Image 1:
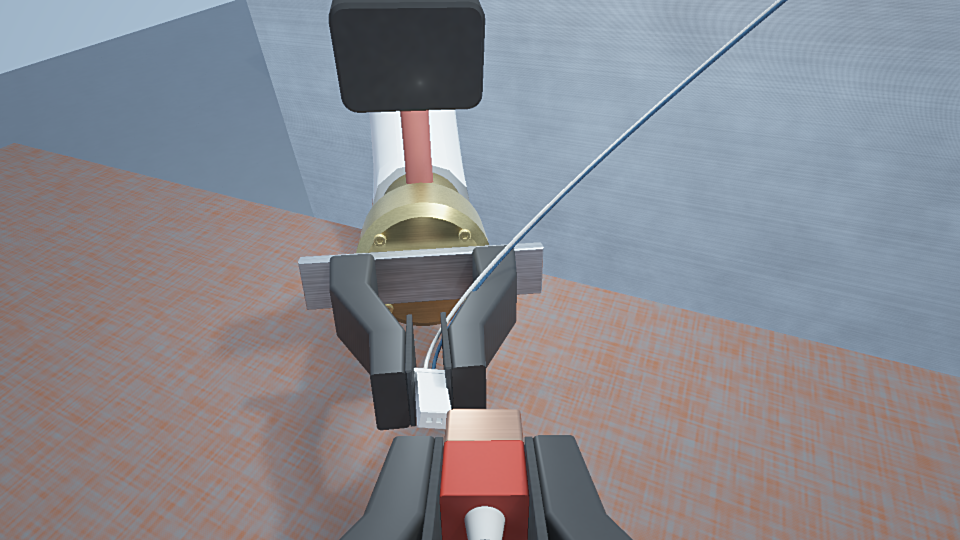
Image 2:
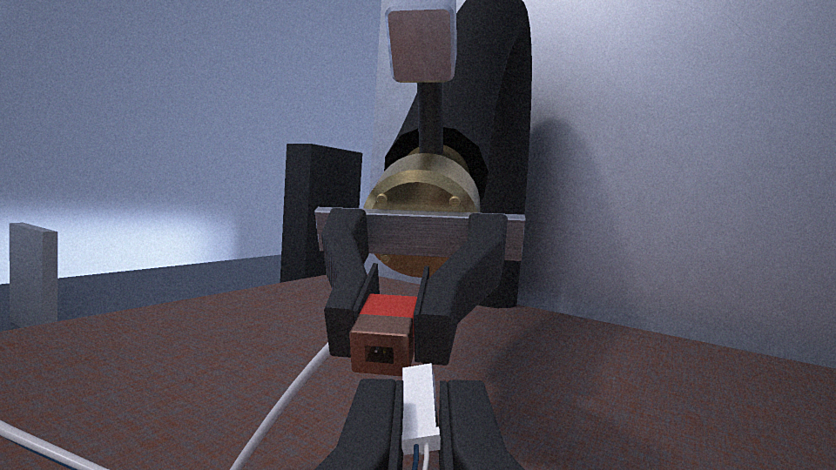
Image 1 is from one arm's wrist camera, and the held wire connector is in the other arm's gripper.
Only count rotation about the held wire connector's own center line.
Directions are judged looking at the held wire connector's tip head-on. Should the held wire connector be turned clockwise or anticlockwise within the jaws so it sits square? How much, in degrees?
anticlockwise, 11°
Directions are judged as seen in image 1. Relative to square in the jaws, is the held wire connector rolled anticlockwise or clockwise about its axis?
clockwise
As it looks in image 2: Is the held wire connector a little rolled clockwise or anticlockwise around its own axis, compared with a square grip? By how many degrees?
anticlockwise, 11°
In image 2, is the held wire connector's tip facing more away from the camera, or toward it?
away
